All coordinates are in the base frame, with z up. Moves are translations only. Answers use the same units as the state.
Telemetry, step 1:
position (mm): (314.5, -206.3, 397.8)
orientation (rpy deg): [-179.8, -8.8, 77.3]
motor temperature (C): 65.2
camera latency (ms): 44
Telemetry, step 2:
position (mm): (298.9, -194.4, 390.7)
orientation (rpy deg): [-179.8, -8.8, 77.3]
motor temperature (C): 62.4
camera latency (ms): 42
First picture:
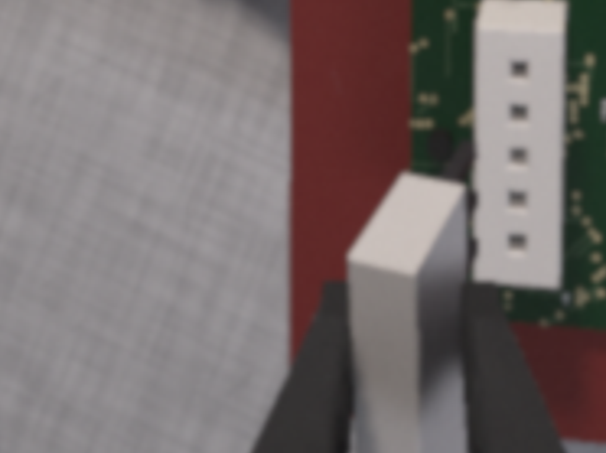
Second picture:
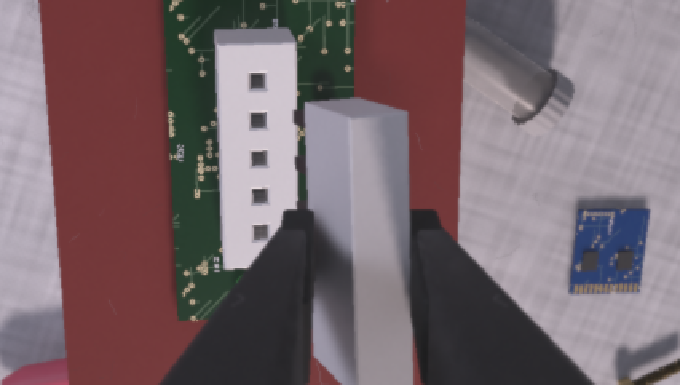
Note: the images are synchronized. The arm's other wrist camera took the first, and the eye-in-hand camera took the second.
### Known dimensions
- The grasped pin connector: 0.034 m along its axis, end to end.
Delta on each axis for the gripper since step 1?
(-15.6, 11.9, -7.1)

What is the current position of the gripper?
(298.9, -194.4, 390.7)
